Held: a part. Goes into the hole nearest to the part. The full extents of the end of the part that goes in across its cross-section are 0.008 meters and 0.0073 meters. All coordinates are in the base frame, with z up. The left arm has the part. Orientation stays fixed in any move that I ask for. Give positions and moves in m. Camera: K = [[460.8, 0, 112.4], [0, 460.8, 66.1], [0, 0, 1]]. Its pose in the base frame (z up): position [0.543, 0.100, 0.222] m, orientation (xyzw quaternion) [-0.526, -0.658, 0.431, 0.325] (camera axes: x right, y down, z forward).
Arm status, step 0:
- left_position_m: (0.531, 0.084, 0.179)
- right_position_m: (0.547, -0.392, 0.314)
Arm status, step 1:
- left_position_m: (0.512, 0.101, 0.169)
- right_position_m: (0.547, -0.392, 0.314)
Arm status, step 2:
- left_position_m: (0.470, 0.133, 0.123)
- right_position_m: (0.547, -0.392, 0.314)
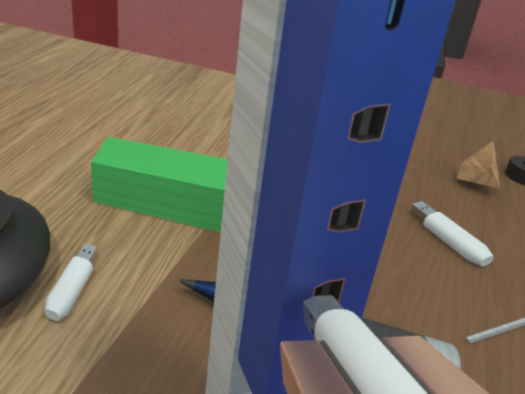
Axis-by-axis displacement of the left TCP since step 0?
(-0.061, 0.049, -0.056)
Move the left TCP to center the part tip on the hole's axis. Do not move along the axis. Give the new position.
(0.468, 0.137, 0.124)
